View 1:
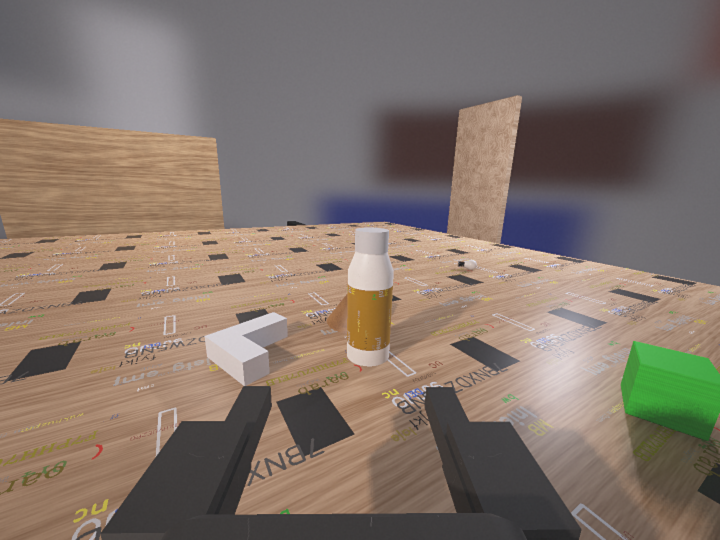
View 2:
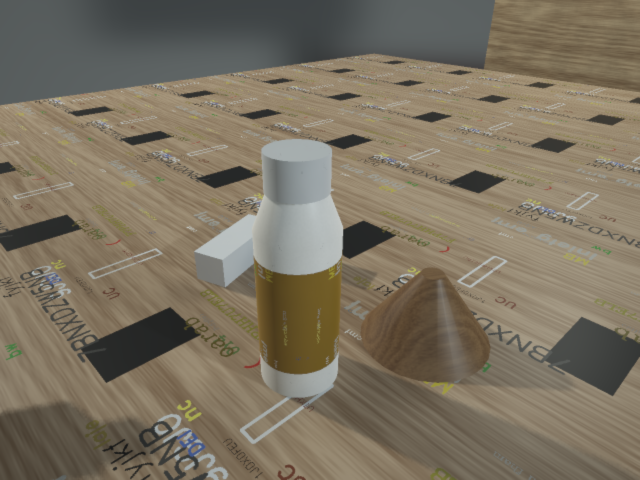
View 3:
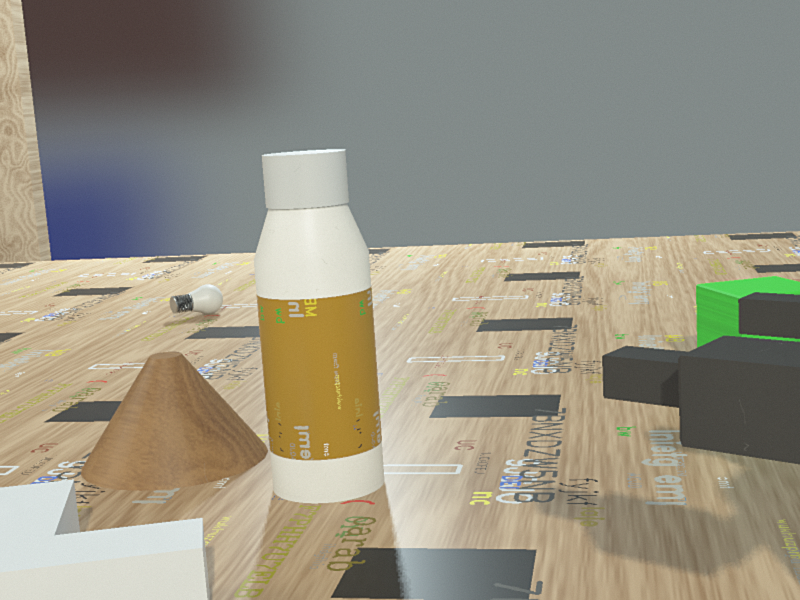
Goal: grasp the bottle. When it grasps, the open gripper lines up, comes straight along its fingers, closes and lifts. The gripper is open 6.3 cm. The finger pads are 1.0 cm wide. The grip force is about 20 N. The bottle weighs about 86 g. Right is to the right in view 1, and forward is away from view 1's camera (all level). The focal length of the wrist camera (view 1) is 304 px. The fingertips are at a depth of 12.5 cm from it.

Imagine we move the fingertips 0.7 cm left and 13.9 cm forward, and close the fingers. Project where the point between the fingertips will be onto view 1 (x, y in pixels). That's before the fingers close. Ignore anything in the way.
(346, 287)

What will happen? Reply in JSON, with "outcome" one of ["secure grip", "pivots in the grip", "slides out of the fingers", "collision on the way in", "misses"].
{"outcome": "collision on the way in"}

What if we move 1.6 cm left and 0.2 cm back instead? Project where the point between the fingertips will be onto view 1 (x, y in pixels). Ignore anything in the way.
(308, 398)

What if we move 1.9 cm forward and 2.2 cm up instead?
(351, 326)

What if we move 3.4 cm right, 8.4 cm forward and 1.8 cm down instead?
(402, 338)

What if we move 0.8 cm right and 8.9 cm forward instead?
(365, 310)

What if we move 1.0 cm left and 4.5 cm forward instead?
(334, 341)

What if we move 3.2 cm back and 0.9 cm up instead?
(345, 443)

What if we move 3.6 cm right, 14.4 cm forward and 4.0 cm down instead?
(393, 328)

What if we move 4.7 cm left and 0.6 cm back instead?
(226, 404)
